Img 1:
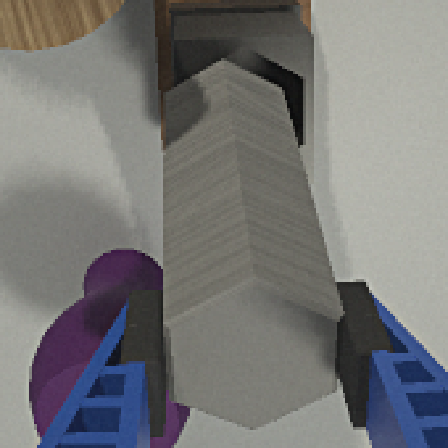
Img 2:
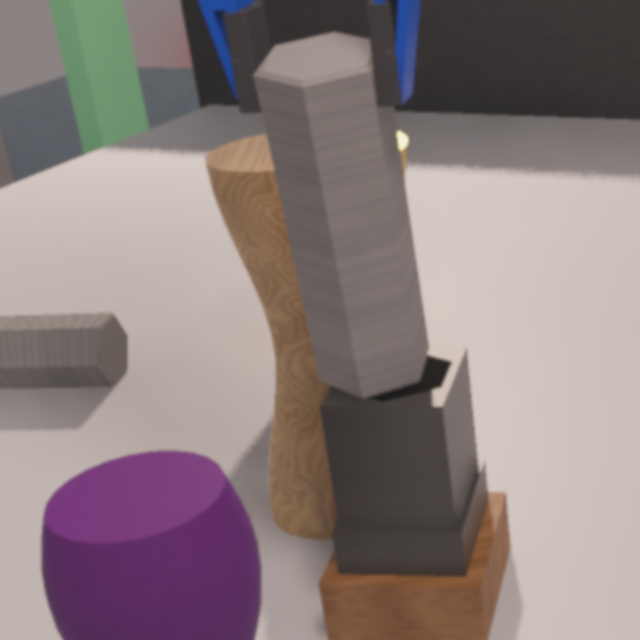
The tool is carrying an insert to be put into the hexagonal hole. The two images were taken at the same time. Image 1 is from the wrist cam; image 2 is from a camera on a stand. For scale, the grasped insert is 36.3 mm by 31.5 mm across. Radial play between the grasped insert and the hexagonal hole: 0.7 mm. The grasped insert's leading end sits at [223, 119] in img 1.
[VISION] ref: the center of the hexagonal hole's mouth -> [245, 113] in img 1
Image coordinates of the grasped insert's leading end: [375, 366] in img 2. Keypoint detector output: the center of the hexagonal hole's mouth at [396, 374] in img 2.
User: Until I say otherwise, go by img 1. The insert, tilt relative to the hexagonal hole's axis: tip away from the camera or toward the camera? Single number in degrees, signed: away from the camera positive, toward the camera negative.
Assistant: -10
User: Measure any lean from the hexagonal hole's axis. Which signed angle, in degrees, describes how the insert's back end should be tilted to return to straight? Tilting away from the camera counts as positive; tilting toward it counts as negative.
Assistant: -10°
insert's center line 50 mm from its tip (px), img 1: [236, 213]
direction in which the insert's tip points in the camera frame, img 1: [-0.03, -0.52, 0.85]
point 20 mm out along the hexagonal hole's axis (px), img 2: [388, 315]
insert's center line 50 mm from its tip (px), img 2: [350, 225]
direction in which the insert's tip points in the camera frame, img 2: [0.10, 0.80, 0.59]
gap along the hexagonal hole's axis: 3.0 mm
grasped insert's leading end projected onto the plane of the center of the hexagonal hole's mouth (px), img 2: [377, 375]
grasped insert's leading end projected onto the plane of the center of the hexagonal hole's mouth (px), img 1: [223, 116]
